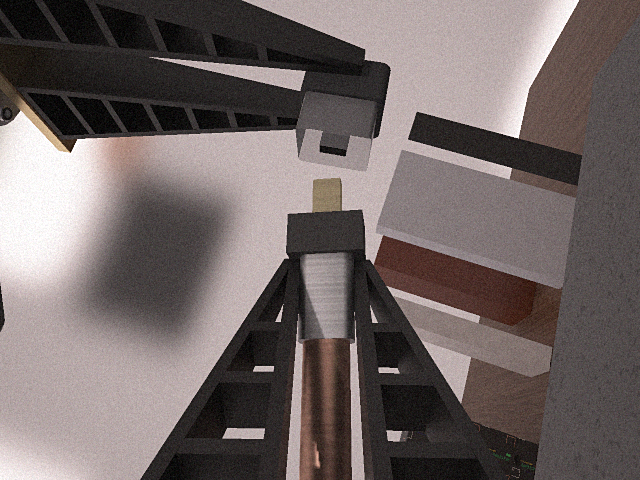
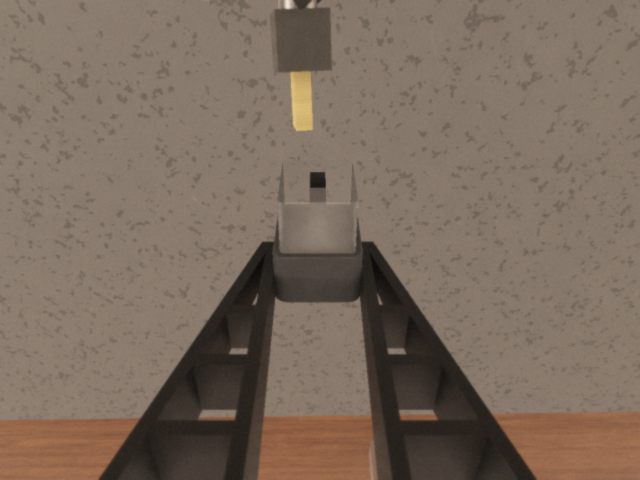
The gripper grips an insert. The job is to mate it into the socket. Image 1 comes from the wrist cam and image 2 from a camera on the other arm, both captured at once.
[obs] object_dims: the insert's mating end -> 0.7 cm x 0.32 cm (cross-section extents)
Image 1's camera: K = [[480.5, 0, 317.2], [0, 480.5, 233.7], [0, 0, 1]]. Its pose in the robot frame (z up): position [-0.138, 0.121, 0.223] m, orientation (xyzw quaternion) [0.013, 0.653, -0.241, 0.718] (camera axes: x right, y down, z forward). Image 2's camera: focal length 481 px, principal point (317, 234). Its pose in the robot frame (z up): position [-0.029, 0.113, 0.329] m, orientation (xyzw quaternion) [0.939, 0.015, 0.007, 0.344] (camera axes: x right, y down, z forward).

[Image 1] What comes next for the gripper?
Swing the insert's tail end 11° left and 3° to the far side, pivoting on its leading end. Twist it 8° clockwise, as seen from its tail end. Shift the insert 0.5 mm left and 3.0 mm to the far side. Then guide it straight in.
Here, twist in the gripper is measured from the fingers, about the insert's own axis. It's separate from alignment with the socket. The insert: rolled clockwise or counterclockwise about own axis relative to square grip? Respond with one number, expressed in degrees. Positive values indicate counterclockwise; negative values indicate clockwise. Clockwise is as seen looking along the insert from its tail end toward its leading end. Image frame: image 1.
8
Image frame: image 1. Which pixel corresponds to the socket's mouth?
(332, 151)
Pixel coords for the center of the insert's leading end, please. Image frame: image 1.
(327, 181)
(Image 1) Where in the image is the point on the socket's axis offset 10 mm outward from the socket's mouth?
(325, 183)
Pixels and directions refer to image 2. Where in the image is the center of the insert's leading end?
(302, 127)
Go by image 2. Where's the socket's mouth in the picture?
(317, 179)
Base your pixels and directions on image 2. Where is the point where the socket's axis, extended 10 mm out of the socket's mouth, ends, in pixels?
(317, 134)
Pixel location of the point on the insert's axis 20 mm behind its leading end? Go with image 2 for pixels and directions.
(297, 16)
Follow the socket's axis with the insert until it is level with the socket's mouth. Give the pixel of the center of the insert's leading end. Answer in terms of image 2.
(303, 177)
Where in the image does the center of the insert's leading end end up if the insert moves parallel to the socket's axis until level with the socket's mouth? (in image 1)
(335, 145)
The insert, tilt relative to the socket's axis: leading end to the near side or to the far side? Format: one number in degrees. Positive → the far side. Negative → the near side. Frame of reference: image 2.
-11
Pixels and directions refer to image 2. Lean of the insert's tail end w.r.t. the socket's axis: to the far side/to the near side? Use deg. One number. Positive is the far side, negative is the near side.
11
